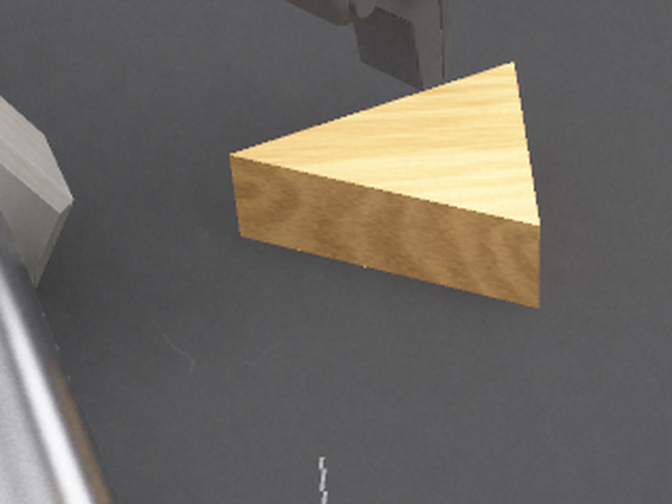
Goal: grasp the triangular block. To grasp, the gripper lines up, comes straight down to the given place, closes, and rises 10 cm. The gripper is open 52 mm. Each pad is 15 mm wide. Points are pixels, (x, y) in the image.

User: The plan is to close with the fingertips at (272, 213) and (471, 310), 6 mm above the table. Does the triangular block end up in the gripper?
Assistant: No.
